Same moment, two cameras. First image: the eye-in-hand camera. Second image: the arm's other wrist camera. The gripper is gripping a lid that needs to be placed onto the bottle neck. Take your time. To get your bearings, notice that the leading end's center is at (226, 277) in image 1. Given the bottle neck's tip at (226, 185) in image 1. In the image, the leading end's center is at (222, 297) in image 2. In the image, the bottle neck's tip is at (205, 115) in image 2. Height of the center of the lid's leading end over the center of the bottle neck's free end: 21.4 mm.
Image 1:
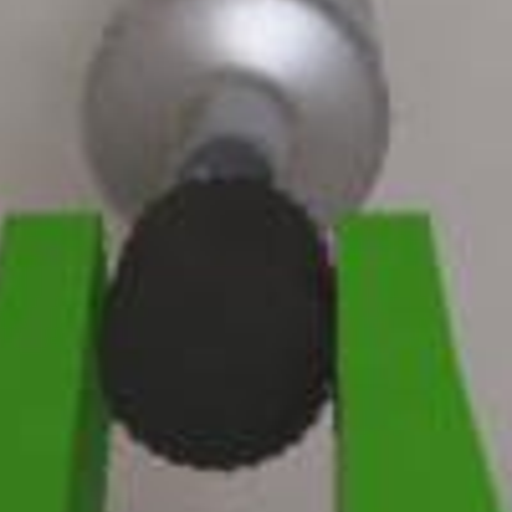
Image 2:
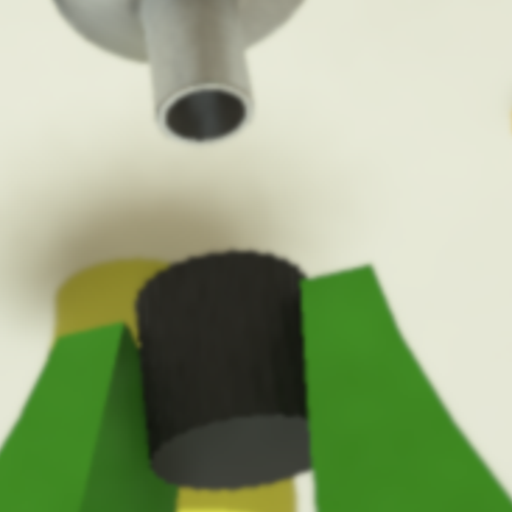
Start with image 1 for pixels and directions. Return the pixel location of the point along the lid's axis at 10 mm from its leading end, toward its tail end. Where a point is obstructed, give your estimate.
(220, 328)
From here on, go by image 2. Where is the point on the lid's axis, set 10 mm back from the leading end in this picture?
(236, 395)
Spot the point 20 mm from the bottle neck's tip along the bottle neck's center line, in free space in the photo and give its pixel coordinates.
(230, 283)
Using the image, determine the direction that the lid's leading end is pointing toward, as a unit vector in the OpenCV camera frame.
[-0.12, -0.84, 0.52]
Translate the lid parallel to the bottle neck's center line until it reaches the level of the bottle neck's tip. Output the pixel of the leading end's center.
(196, 115)
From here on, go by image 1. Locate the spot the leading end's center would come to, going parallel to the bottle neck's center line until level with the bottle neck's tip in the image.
(236, 189)
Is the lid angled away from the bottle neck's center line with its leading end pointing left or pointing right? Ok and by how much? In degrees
0°
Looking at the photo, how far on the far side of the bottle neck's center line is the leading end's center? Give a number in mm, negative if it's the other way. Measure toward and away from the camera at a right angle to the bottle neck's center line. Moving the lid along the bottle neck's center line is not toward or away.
0.2
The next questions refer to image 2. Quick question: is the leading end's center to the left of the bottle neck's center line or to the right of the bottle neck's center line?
left
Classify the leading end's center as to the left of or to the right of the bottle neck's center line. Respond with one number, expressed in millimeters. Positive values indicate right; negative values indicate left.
-0.9
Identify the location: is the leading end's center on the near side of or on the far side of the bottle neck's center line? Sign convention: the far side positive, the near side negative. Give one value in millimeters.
-0.2
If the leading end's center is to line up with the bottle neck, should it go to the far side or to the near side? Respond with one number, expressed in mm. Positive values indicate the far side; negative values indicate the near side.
0.2
